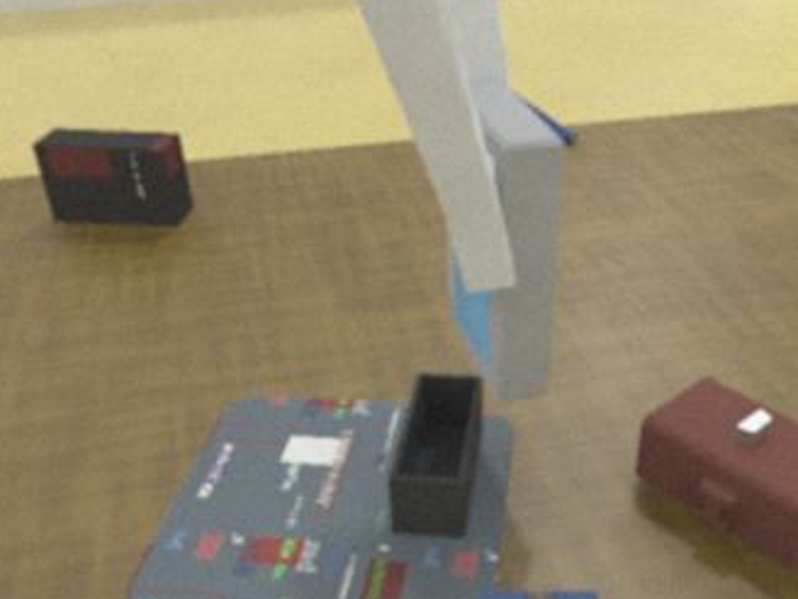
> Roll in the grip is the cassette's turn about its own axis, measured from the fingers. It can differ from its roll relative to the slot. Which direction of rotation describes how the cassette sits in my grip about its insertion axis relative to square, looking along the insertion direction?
Counterclockwise

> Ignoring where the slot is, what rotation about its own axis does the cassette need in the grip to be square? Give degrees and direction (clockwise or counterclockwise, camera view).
25° clockwise

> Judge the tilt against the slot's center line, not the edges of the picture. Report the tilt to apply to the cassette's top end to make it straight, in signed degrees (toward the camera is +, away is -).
-2°

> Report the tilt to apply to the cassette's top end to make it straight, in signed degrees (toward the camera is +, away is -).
-2°

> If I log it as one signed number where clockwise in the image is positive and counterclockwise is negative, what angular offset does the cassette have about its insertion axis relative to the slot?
-25°

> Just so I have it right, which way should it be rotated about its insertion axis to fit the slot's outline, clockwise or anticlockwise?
Clockwise

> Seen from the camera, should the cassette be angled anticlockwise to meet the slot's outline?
No

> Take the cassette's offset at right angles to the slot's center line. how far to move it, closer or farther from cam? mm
closer, 10.0 mm

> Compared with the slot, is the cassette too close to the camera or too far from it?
Too far

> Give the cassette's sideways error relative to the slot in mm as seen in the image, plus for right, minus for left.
+13.4 mm

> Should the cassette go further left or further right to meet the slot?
left

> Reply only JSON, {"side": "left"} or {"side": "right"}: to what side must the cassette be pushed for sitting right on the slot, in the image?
{"side": "left"}
